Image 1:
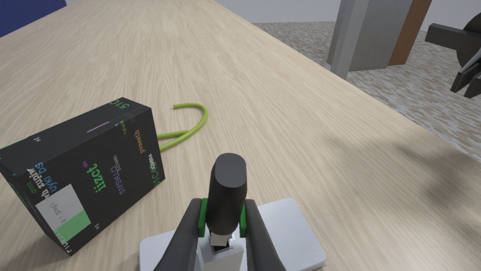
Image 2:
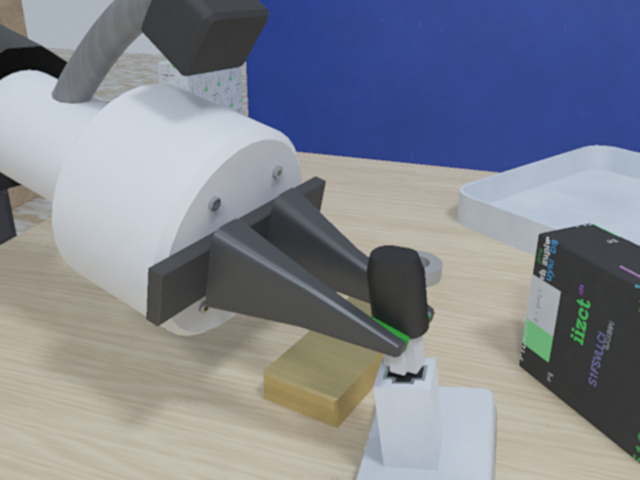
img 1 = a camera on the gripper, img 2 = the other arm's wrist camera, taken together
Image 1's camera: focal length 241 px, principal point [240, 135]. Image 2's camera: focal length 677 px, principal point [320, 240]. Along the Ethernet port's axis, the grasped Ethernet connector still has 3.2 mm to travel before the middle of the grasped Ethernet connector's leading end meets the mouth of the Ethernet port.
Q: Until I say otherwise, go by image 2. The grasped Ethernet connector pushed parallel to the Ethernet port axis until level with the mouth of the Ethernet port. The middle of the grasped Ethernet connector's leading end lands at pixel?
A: [405, 372]
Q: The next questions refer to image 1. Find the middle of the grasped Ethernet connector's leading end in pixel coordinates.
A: [218, 232]
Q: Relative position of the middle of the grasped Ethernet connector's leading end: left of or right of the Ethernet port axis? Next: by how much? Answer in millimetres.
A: 0.0 mm
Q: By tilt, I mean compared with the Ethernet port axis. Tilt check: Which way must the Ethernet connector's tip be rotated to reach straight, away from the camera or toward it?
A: The tip must be rotated 3° away from the camera.
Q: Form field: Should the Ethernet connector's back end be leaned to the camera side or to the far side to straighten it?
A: The back end should be leaned 3° to the camera side.
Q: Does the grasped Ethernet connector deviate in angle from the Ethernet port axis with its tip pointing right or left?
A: Left
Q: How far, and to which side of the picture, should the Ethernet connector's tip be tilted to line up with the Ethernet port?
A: 4° to the right
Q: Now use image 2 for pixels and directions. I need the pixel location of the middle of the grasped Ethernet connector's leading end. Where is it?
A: [404, 363]
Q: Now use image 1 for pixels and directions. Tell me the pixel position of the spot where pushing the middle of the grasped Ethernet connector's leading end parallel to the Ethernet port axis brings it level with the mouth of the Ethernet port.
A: [218, 236]
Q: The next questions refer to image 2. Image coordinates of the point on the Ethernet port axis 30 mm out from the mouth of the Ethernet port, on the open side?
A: [396, 292]
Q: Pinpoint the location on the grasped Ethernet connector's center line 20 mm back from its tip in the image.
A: [399, 313]
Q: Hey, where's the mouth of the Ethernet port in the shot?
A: [405, 372]
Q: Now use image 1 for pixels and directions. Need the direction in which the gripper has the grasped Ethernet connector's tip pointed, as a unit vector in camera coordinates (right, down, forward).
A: [-0.16, 0.76, 0.63]
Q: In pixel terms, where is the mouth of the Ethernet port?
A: [218, 236]
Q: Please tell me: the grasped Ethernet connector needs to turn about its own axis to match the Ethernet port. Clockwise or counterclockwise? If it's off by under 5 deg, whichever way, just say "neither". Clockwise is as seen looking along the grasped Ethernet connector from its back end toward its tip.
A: Counterclockwise
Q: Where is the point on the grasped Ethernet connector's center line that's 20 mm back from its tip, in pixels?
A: [223, 206]
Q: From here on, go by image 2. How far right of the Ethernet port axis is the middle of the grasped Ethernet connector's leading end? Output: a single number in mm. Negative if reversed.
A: 0.1
